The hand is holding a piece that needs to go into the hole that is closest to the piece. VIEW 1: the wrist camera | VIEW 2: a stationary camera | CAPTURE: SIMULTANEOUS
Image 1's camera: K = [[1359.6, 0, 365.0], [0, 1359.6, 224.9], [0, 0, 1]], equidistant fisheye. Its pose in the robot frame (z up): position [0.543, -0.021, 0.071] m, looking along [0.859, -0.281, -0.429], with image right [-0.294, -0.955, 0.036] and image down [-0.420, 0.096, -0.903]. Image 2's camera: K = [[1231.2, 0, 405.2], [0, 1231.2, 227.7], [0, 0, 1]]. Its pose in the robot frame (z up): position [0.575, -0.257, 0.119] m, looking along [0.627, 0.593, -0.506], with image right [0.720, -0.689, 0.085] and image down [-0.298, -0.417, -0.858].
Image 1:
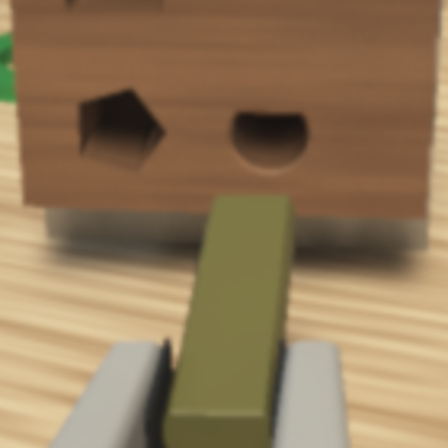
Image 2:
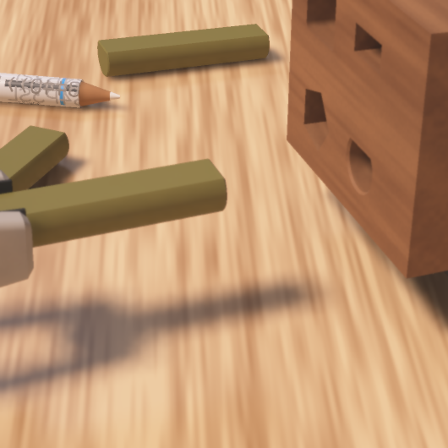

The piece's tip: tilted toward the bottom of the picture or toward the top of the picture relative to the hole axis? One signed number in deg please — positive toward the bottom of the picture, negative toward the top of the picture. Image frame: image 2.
-2

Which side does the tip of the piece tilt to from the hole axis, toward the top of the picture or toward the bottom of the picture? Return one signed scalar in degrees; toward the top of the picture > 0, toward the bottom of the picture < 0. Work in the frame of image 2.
+2

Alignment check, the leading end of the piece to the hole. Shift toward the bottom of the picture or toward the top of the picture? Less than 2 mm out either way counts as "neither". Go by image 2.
neither

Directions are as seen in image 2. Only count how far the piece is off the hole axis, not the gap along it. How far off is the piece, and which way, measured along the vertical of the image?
0.9 mm toward the top

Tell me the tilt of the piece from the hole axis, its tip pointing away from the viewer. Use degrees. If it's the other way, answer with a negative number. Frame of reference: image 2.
-1
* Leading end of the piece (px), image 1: (253, 216)
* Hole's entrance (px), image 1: (269, 135)
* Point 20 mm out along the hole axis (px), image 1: (261, 182)
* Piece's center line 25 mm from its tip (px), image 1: (239, 303)
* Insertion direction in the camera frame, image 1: [0.00, -0.43, 0.90]
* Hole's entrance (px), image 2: (359, 164)
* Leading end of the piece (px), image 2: (218, 182)
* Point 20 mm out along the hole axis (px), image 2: (279, 177)
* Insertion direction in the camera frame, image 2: [0.89, -0.16, 0.42]
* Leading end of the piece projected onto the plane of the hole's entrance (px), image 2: (358, 161)
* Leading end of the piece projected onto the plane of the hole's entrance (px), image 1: (268, 130)

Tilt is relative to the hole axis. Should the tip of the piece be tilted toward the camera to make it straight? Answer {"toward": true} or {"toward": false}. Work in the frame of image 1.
{"toward": false}

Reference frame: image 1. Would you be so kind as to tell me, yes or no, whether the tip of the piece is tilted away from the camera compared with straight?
No

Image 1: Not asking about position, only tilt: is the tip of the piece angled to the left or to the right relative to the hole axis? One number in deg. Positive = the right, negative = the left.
0
